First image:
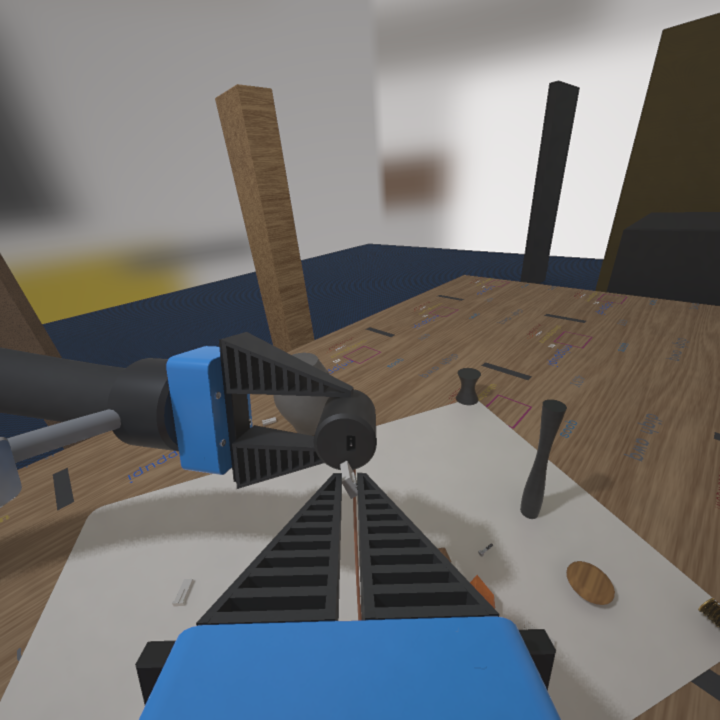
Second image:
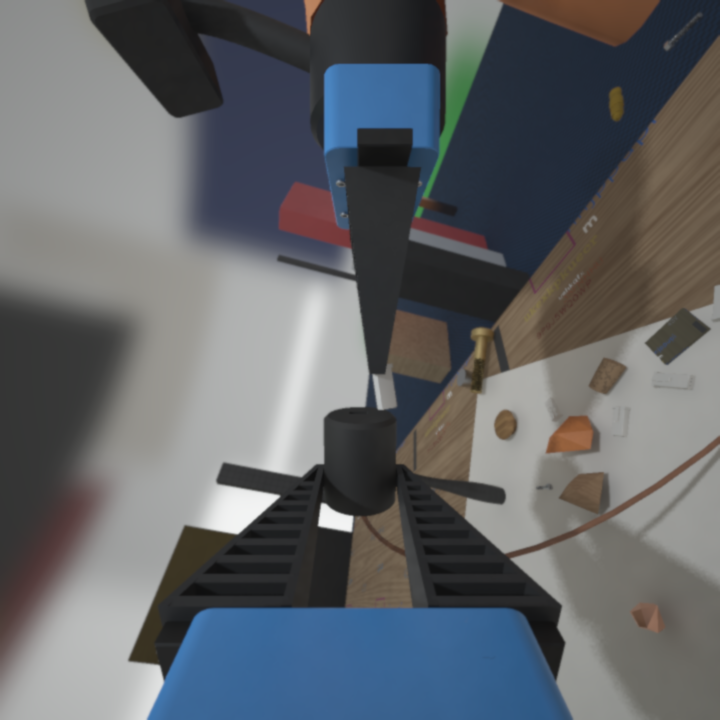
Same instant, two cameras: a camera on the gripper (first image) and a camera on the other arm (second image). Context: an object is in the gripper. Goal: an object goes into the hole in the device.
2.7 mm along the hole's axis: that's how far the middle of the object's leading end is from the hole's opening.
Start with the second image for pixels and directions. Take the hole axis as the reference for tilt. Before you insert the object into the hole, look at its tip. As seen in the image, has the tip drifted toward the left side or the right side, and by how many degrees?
The right side, 9 degrees
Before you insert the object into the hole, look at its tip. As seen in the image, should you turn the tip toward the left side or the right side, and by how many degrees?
The left side, 9 degrees
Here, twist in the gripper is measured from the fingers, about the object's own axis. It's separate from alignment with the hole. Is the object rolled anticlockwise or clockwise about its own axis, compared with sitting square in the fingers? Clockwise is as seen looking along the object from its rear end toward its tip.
anticlockwise
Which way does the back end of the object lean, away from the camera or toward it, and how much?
Away from the camera, 8 degrees.
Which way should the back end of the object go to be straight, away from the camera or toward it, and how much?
Toward the camera, 8 degrees.
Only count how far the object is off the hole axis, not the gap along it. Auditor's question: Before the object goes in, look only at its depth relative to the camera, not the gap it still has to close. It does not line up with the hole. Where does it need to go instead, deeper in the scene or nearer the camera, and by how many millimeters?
Deeper in the scene, 1.4 mm
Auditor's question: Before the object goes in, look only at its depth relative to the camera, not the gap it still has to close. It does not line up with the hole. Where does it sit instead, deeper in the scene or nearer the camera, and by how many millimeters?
Nearer the camera, 1.4 mm
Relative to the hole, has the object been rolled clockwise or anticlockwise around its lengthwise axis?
anticlockwise
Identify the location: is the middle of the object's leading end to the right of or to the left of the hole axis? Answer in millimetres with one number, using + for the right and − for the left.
14.6
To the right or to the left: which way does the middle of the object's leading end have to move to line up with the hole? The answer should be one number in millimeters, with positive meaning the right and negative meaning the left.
-14.6
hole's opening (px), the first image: (350, 443)
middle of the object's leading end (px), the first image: (347, 469)
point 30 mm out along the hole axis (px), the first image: (347, 475)
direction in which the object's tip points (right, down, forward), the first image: [-0.11, -0.11, 0.99]
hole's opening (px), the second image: (358, 412)
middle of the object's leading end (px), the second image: (387, 408)
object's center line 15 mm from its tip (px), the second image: (383, 378)
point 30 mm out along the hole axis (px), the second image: (358, 353)
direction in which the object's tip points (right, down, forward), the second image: [0.15, 0.99, -0.05]
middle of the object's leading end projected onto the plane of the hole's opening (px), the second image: (387, 413)
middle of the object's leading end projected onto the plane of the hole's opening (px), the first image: (347, 466)
